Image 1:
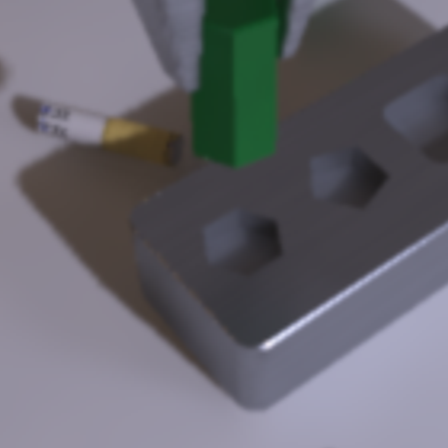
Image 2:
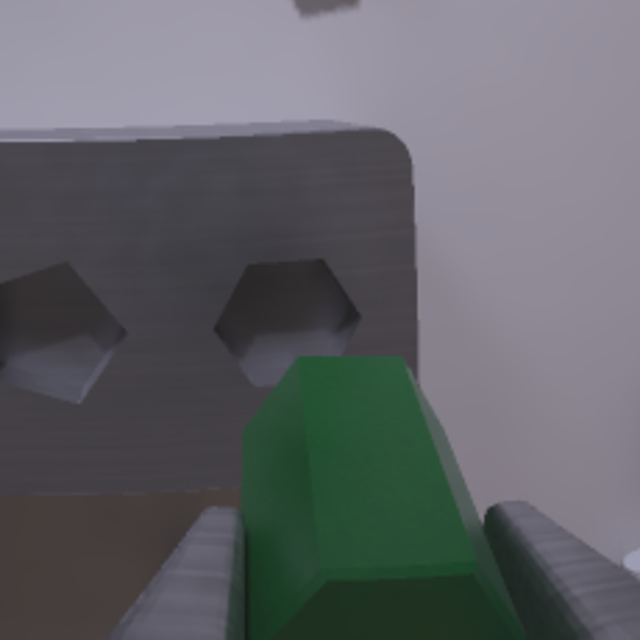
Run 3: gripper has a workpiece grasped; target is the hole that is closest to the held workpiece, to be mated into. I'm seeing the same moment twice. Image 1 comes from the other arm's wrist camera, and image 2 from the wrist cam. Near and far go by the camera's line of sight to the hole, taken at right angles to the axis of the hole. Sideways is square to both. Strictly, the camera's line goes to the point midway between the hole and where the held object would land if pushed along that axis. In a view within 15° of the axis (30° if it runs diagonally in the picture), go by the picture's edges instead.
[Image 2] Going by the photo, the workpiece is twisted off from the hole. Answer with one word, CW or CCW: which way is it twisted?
CW
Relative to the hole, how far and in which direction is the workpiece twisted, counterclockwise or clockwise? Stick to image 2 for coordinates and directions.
It's twisted 4° clockwise.
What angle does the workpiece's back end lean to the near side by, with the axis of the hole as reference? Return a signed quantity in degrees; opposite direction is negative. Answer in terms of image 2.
-5
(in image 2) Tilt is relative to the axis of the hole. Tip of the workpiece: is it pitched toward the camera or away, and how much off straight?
Toward, 5°
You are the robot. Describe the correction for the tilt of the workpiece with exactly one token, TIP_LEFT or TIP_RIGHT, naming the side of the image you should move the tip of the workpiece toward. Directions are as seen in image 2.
TIP_LEFT
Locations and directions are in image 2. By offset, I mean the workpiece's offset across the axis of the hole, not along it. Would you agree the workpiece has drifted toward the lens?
No
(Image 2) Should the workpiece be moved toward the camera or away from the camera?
toward the camera
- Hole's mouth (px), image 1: (242, 241)
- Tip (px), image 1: (233, 141)
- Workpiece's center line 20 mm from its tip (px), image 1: (231, 67)
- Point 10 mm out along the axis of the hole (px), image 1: (242, 217)
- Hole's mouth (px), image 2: (288, 323)
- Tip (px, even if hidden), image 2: (344, 428)
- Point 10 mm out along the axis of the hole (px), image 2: (300, 343)
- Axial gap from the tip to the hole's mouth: 3.6 cm
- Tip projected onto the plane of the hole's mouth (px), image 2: (290, 337)
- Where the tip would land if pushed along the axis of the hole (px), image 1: (237, 236)
